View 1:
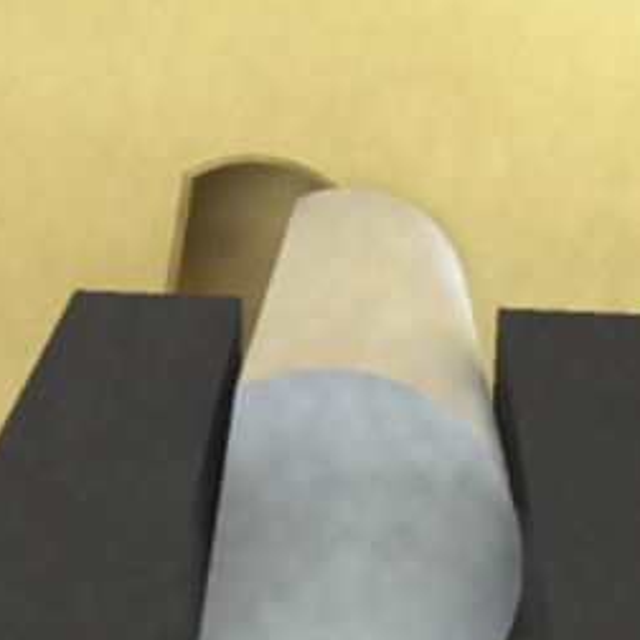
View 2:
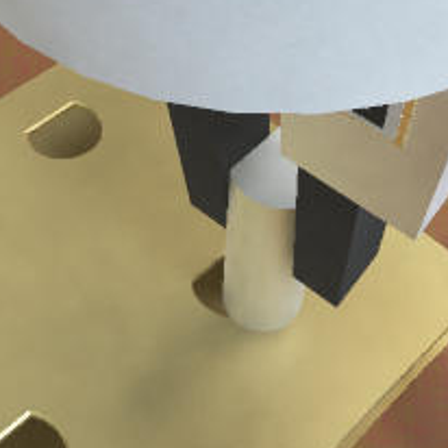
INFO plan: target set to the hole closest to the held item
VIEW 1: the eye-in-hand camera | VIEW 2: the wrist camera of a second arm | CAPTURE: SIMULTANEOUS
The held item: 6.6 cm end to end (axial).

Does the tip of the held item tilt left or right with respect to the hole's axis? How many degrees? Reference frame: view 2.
1 deg right
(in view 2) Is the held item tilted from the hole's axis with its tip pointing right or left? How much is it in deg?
1 deg right
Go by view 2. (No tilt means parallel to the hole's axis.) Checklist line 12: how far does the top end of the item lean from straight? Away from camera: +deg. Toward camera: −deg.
-8°
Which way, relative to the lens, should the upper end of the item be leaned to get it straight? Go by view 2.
Away from the lens
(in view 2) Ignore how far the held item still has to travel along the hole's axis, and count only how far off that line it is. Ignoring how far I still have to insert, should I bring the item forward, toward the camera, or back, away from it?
I should bring it back.
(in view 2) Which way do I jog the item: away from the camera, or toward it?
away
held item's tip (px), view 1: (349, 303)
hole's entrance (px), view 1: (250, 289)
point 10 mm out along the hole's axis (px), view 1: (236, 297)
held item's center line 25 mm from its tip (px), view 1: (342, 371)
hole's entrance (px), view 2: (234, 276)
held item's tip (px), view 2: (261, 293)
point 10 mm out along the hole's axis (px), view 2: (236, 256)
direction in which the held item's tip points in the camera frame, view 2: [0.06, 0.54, 0.84]
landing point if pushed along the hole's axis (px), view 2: (260, 298)
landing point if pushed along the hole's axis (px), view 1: (350, 300)
